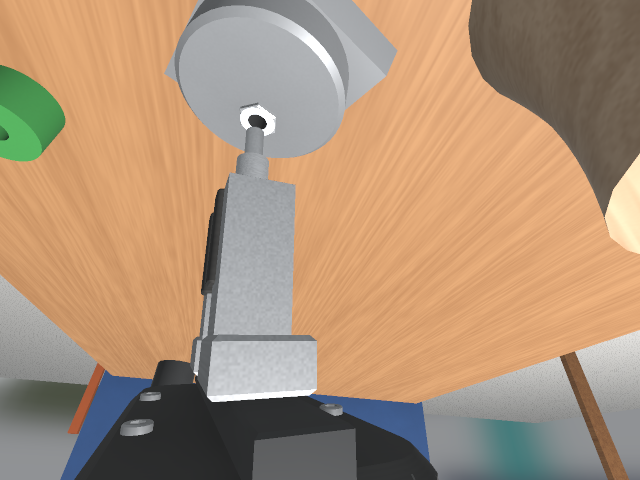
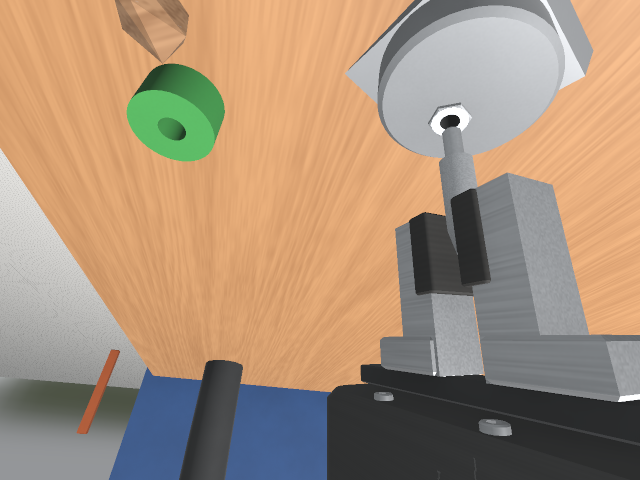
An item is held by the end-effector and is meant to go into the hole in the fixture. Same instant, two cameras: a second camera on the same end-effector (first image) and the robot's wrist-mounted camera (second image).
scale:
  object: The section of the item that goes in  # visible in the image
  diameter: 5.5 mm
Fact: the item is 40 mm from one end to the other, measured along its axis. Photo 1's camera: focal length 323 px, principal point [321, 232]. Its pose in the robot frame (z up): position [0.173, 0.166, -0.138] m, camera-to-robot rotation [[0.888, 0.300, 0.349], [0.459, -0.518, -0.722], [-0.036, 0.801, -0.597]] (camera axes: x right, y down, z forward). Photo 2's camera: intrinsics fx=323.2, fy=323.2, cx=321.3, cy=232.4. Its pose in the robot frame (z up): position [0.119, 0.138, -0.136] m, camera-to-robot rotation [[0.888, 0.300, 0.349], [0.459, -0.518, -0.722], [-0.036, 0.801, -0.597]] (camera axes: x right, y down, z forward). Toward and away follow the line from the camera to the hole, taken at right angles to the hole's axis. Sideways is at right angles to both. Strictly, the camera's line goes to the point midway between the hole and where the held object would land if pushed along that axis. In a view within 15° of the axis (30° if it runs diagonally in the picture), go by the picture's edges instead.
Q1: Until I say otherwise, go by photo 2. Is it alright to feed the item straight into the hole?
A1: No. Swing the item's rear end 2 deg left and 14 deg closer to the camera, pivoting on its tip. Then guide it straight in.
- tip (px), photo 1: [255, 130]
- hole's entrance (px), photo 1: [257, 122]
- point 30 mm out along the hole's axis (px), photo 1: [231, 197]
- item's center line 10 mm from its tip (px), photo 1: [253, 158]
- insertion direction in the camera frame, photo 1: [0.13, -0.86, 0.50]
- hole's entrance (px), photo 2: [449, 122]
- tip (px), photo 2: [451, 130]
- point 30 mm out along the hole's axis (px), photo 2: [456, 197]
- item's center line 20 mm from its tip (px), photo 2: [459, 187]
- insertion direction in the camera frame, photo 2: [0.13, -0.86, 0.50]
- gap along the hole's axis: 4 mm
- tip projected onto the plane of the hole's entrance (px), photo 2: [450, 122]
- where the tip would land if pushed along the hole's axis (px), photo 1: [258, 122]
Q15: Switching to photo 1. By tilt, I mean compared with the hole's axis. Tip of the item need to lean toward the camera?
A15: No
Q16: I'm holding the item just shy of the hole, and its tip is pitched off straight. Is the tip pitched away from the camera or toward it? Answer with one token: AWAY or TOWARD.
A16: TOWARD
